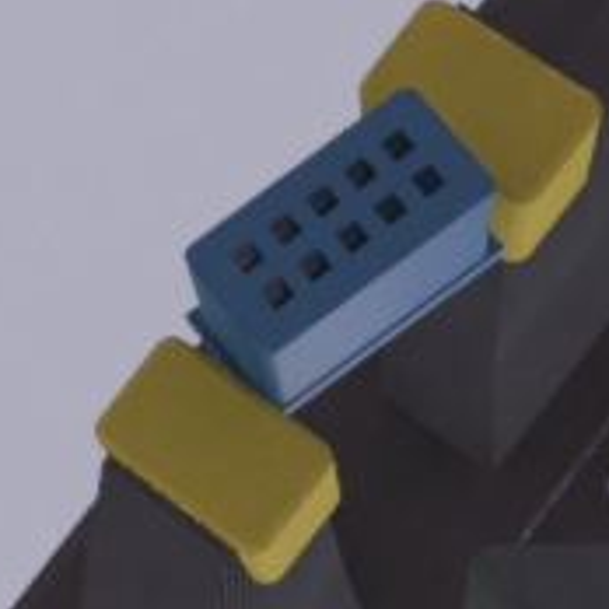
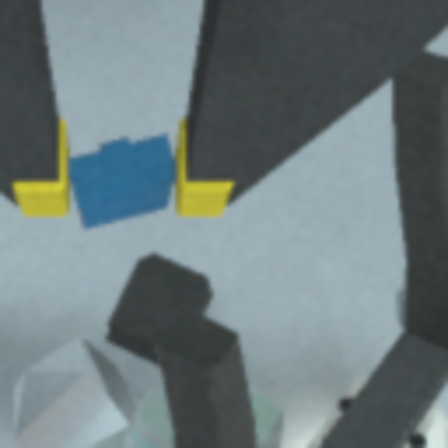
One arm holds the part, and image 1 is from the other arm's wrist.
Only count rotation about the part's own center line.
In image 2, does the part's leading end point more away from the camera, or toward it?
away
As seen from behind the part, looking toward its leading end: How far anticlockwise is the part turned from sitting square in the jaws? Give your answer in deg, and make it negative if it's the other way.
+15
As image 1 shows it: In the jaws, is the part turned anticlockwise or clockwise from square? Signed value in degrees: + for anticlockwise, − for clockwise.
-15
